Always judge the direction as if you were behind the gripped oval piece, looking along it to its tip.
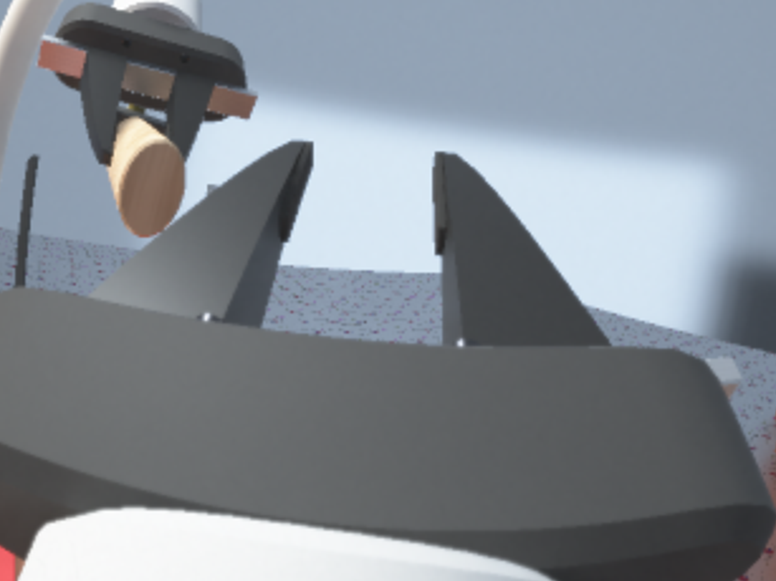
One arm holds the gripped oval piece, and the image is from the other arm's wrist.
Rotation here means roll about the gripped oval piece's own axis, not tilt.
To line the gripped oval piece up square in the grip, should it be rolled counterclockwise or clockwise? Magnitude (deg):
4.2° clockwise
